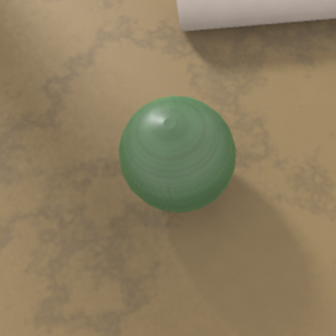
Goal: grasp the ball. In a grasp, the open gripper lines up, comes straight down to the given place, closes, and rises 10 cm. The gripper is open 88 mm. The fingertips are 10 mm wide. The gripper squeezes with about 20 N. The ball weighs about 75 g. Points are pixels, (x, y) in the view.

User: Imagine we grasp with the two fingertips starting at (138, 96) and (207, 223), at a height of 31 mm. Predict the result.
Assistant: It's held firmly, and lifts cleanly.
